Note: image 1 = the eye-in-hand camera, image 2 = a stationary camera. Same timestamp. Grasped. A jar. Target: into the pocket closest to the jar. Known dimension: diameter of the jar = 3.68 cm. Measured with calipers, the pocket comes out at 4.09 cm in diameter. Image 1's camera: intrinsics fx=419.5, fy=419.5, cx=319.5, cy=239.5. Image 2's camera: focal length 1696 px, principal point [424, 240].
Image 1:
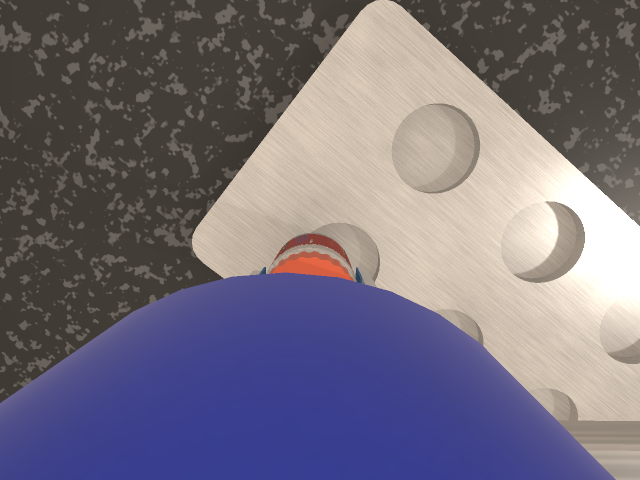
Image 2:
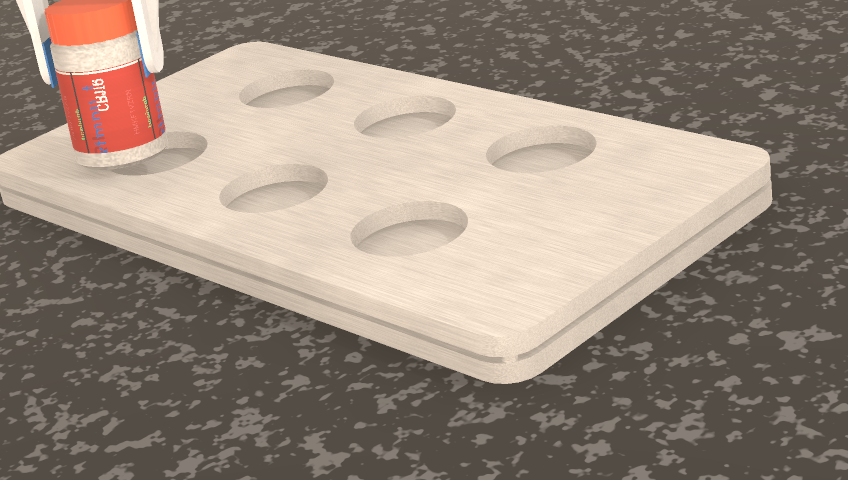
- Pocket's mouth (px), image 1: [338, 263]
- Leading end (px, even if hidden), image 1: [312, 269]
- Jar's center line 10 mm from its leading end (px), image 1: [311, 273]
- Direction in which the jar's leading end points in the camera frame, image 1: [0.00, -0.14, 0.99]
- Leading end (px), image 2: [123, 155]
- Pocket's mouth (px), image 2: [156, 153]
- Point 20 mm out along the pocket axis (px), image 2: [145, 106]
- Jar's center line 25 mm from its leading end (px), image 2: [110, 95]
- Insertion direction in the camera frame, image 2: [0.15, 0.88, 0.45]
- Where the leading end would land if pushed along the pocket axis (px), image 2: [124, 159]
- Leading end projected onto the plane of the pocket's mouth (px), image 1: [312, 268]
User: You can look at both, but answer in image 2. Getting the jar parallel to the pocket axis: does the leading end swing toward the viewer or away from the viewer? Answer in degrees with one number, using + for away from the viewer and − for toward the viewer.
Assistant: +5
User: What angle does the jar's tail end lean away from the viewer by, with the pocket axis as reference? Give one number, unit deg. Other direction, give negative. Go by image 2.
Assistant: +5
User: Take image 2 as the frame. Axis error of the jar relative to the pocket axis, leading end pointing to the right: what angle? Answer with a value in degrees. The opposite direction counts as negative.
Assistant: -2
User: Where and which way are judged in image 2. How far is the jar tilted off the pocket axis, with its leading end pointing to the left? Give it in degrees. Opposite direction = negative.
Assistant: +2
